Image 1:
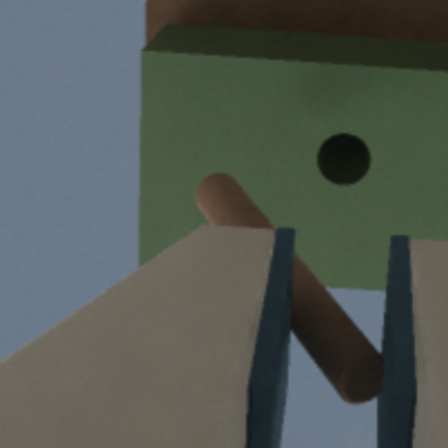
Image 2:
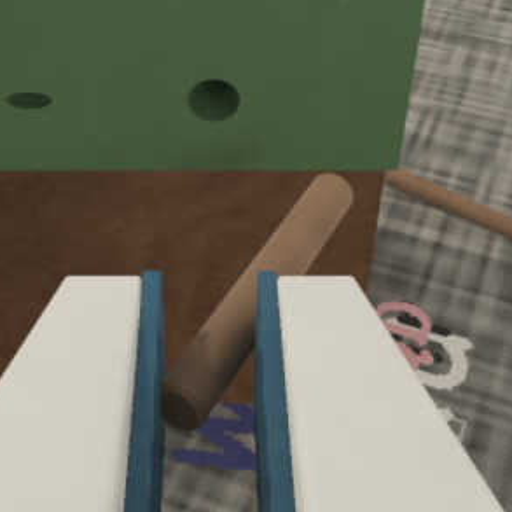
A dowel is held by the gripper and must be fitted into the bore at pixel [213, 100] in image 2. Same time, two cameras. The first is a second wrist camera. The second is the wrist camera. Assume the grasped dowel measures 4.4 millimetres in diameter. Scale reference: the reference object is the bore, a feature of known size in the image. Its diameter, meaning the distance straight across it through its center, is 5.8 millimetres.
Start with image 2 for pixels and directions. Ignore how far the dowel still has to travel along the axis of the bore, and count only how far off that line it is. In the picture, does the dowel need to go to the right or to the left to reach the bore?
It needs to go to the left.
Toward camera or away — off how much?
1.3 mm away from the camera.
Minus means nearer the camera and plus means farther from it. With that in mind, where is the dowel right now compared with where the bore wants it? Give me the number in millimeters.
+1.3 mm
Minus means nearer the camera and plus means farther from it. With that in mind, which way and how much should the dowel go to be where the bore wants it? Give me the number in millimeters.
-1.3 mm
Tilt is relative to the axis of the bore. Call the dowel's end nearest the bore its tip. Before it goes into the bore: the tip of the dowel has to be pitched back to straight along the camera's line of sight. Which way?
Toward the lens
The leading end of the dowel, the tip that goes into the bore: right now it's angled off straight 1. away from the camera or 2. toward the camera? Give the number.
1
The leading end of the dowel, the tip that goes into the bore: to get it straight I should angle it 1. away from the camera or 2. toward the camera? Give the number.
2
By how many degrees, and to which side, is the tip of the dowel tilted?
25.2° to the right
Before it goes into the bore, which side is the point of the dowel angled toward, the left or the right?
It's angled toward the right.
